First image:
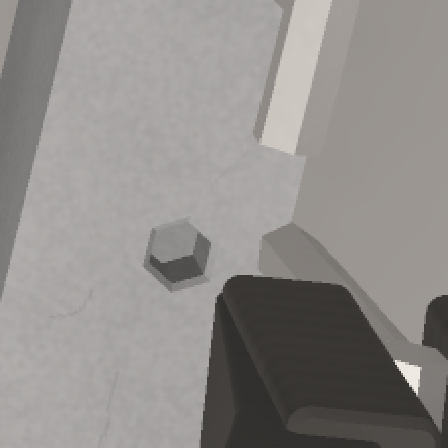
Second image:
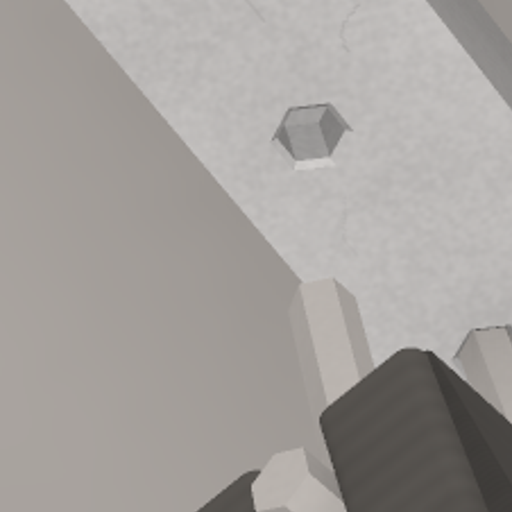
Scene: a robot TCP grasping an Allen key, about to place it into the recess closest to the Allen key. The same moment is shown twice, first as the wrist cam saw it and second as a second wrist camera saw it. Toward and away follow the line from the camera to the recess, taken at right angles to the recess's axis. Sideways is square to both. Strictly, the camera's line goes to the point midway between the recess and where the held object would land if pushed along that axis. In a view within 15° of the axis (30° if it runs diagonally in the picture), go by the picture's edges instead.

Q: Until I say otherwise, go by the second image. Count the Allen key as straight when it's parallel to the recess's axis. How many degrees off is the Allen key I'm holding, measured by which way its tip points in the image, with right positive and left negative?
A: 2°

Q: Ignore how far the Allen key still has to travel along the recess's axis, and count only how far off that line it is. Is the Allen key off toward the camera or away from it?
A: away

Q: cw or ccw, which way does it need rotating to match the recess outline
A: cw

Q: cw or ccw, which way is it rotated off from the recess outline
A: ccw

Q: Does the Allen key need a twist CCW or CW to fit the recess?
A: It needs a 7° twist CW.

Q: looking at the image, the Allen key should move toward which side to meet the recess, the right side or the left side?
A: the right side

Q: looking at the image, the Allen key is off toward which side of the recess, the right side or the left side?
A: the left side

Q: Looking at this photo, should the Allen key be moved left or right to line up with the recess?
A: It should be moved right.
